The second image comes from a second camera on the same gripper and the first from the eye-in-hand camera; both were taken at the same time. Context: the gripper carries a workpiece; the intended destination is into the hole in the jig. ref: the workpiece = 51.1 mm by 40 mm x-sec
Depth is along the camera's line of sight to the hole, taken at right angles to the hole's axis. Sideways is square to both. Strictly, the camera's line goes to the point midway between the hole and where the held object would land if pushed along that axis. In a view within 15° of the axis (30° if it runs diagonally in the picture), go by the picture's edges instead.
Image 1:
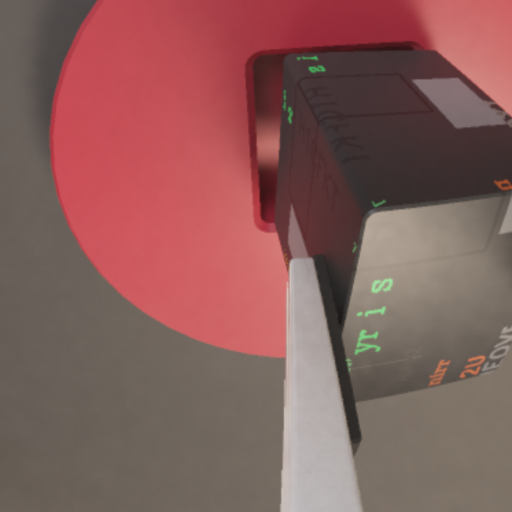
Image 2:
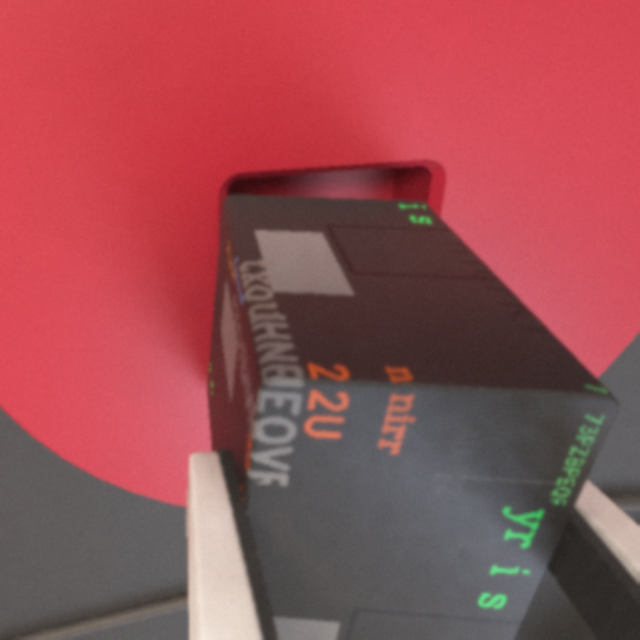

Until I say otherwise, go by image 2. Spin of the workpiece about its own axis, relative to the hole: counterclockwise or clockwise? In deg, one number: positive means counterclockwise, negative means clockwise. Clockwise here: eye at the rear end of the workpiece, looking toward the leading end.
-4
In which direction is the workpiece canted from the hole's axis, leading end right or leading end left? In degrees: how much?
right, 5°
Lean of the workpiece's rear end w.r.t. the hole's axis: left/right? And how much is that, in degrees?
left, 5°
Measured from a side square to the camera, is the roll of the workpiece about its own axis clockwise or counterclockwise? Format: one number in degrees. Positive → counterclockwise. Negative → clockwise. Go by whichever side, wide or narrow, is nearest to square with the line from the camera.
-25
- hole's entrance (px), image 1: (336, 145)
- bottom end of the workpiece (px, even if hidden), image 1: (354, 143)
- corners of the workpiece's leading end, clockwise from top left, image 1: (285, 54), (438, 50), (407, 212), (275, 225)
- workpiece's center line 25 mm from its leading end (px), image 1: (387, 201)
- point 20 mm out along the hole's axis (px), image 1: (351, 191)
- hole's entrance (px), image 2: (323, 289)
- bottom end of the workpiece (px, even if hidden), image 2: (307, 306)
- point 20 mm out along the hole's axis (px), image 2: (356, 341)
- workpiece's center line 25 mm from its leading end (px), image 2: (335, 380)
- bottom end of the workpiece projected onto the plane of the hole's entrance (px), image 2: (303, 299)
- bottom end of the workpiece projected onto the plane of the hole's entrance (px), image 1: (352, 137)
